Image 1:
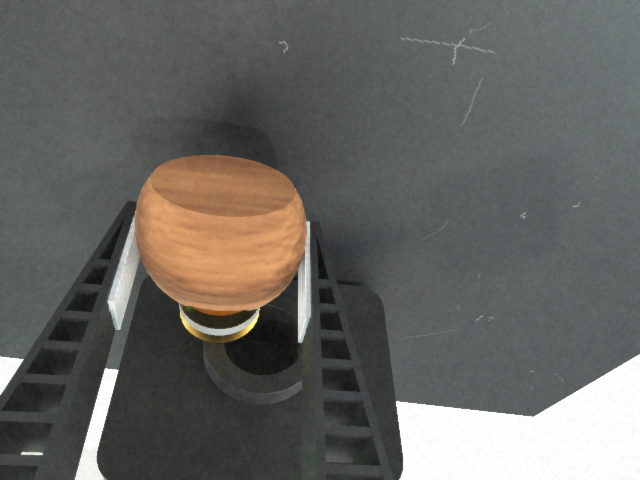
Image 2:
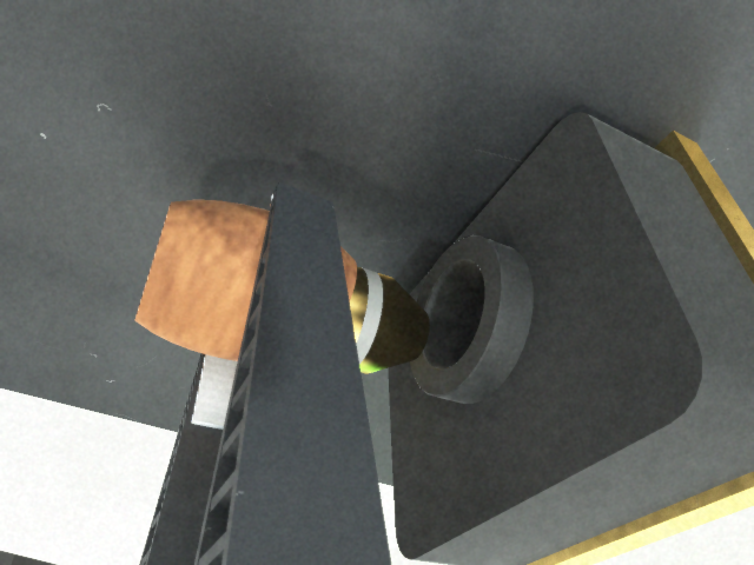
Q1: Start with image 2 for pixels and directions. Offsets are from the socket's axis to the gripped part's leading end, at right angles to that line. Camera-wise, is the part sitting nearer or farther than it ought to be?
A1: farther
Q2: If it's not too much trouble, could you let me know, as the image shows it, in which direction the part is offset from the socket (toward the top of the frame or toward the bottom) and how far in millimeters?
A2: Toward the bottom of the frame, 9 mm
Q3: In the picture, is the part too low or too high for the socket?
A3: It's too low in the picture.
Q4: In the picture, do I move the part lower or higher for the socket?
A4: Move it higher in the picture.
